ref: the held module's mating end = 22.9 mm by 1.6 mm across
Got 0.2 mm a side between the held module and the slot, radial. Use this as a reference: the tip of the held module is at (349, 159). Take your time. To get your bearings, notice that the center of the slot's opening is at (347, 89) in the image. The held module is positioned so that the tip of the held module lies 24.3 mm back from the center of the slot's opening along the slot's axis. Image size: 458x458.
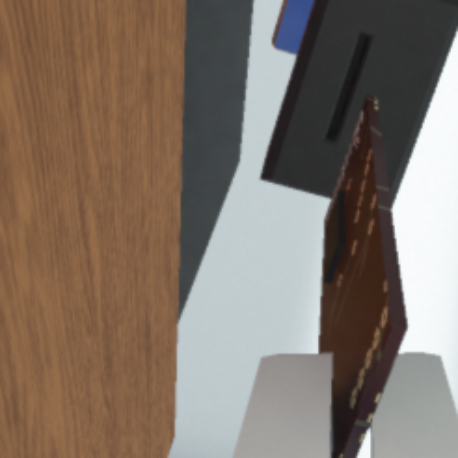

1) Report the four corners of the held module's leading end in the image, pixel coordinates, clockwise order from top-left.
(366, 94), (376, 97), (333, 220), (324, 217)
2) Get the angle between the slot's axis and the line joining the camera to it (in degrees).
21
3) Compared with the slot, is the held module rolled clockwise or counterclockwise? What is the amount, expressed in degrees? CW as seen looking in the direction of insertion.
0°
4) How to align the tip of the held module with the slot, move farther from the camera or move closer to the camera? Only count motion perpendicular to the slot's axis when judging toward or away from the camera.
closer
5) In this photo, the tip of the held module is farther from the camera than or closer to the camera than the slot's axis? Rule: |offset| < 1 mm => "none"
farther
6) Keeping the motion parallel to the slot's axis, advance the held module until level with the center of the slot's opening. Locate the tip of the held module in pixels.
(348, 103)
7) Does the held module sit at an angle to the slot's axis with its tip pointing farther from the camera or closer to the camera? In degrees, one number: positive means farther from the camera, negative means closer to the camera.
0
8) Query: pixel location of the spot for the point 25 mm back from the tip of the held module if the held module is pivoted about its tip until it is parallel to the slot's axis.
(352, 251)
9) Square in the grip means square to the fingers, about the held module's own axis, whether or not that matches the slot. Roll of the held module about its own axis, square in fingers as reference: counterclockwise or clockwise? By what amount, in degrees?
18° clockwise
